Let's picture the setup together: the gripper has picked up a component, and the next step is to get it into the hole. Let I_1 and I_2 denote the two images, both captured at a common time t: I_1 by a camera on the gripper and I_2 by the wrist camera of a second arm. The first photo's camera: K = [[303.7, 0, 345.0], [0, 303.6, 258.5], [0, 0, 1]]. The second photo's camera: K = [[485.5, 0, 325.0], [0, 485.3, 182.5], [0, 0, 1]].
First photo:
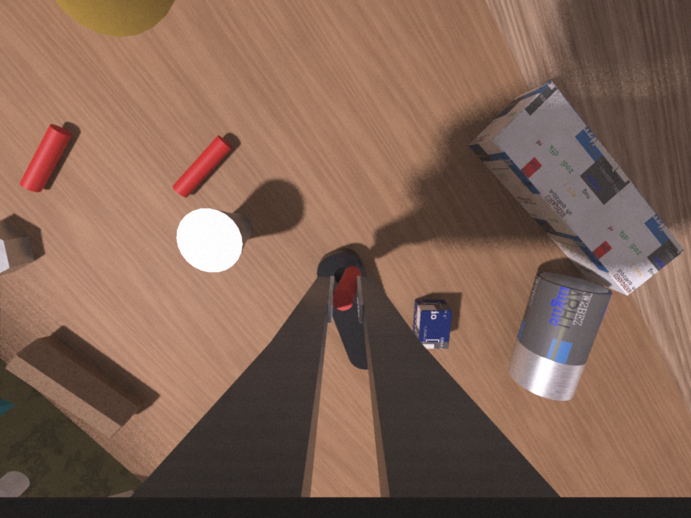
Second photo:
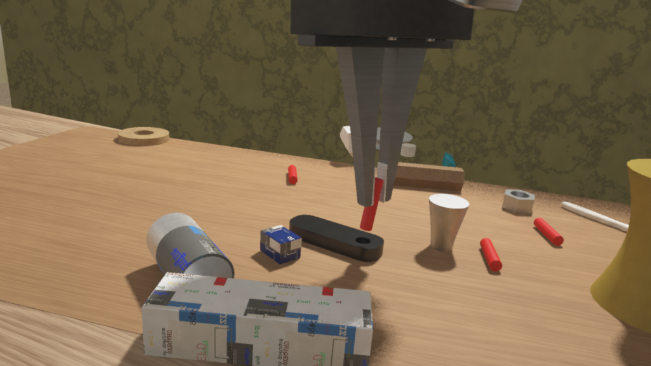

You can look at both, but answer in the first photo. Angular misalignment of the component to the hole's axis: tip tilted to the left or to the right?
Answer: Right
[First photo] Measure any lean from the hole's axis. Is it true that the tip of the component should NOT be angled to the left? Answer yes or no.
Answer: no
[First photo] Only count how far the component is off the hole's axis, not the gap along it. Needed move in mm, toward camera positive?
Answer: -5 mm
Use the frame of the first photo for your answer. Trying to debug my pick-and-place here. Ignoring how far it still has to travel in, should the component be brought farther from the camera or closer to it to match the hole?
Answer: Farther
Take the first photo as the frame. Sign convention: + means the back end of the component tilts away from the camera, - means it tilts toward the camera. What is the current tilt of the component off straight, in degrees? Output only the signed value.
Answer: -2
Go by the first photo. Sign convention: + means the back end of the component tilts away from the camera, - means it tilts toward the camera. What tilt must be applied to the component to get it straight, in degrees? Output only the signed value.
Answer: +2
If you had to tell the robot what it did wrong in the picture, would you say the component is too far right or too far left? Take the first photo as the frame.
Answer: I'd say it's too far right.
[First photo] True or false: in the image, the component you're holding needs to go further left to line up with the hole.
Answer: True
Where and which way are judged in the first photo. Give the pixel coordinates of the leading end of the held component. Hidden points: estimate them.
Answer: [352, 274]
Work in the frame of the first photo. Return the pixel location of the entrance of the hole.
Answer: [344, 276]
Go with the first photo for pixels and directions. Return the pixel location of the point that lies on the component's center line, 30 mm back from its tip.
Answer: [344, 295]
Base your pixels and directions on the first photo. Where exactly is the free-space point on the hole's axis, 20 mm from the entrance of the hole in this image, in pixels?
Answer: [344, 289]
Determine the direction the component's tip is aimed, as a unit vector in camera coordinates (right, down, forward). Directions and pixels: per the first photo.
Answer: [0.13, -0.23, 0.96]
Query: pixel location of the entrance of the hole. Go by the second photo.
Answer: [362, 240]
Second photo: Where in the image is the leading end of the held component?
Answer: [365, 228]
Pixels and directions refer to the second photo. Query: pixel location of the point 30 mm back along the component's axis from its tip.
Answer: [375, 187]
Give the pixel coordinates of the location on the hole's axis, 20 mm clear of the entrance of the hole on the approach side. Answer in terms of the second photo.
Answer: [365, 214]
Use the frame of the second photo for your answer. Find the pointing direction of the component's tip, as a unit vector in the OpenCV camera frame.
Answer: [-0.19, 0.94, 0.27]
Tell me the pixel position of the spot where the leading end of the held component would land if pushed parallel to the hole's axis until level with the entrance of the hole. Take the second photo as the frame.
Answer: [363, 244]
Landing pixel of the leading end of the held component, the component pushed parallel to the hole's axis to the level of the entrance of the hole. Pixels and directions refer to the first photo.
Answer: [352, 267]
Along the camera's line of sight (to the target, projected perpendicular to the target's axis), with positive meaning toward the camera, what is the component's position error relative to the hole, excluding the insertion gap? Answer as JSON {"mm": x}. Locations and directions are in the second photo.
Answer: {"mm": 7}
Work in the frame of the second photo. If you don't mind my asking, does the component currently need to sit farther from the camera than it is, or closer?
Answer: farther
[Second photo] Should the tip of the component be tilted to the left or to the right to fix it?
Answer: The tip should be tilted to the right.
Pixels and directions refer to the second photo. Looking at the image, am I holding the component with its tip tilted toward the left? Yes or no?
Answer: Yes
